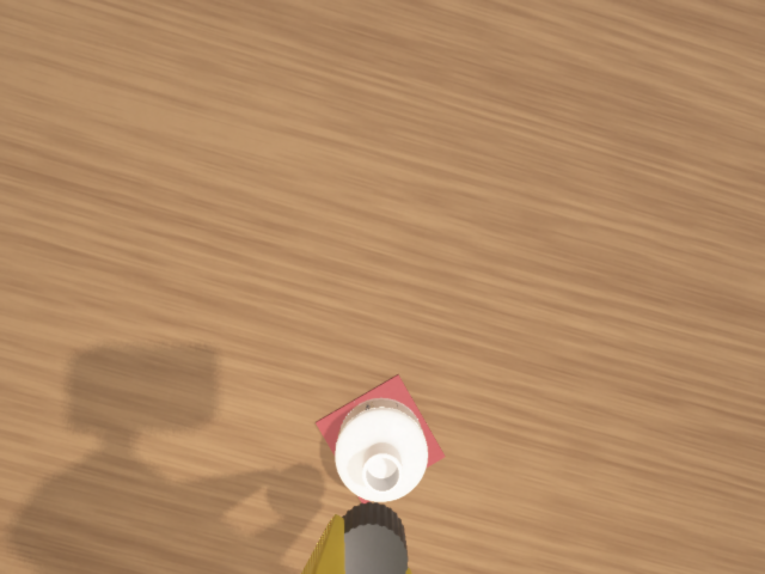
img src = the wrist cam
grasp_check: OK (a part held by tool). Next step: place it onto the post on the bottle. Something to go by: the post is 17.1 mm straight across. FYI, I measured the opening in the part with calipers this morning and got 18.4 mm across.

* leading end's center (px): (370, 536)
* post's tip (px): (382, 474)
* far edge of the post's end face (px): (383, 495)
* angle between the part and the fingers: 1 degree
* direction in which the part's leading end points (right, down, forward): [-0.04, 0.01, 1.00]
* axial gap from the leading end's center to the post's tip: 42.6 mm
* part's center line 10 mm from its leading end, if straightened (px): (370, 553)
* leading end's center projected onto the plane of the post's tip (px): (371, 484)
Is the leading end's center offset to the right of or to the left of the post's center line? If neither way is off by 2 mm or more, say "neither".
left
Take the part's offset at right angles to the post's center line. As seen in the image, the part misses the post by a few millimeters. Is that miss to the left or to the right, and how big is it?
To the left, 4.9 mm
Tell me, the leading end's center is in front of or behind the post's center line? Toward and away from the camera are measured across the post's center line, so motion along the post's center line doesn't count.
behind
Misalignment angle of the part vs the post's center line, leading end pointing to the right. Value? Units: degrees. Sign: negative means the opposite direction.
0
